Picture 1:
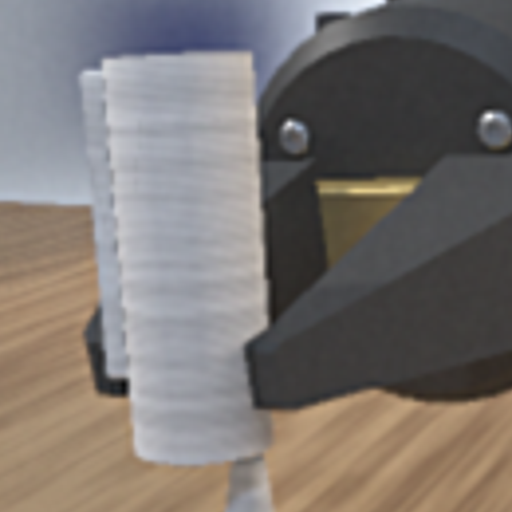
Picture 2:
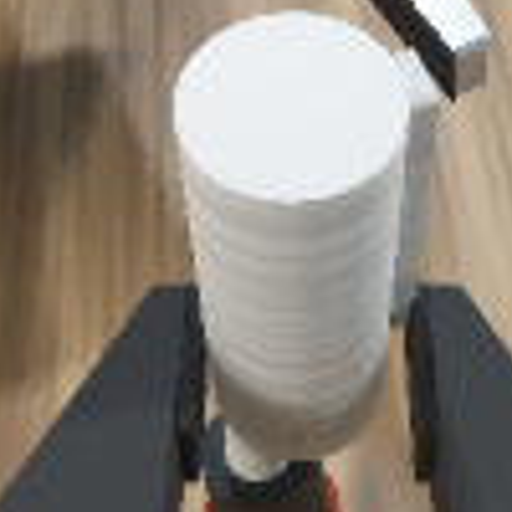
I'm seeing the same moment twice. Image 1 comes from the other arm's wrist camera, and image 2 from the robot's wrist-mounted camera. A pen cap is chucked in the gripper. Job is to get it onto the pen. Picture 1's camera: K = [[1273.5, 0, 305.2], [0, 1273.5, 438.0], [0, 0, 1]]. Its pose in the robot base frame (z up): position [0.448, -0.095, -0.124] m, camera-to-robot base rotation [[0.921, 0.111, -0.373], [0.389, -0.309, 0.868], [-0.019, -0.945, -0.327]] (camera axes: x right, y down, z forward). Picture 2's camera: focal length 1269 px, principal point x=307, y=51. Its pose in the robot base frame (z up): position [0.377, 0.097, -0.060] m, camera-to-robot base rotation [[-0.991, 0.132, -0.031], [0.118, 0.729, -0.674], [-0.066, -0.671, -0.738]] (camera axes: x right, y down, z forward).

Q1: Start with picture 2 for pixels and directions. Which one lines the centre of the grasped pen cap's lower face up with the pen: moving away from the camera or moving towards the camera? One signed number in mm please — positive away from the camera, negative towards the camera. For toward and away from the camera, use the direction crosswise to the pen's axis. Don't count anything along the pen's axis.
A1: -1

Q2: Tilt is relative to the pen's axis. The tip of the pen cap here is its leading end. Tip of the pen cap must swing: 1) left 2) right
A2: 2

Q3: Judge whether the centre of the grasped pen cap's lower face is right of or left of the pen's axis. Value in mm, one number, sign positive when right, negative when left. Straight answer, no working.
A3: +5

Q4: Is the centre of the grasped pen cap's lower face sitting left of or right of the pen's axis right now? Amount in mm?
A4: 5 mm right

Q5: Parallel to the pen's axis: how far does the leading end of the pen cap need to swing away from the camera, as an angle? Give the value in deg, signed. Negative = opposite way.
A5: -3
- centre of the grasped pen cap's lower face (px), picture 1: x=204, y=447
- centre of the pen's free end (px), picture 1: x=247, y=457
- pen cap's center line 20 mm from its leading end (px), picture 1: x=193, y=284
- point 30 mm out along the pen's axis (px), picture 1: x=238, y=210
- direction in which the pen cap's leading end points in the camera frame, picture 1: [0.05, 0.97, 0.26]
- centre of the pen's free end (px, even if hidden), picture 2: x=247, y=399
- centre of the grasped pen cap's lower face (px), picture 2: x=298, y=379
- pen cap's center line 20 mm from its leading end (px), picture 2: x=295, y=280
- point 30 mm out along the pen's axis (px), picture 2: x=210, y=228
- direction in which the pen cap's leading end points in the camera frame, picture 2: [0.00, 0.64, 0.77]
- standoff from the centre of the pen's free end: 1 mm
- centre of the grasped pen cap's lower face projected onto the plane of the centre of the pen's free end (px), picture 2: x=298, y=383
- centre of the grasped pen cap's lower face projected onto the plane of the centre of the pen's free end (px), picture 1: x=205, y=454
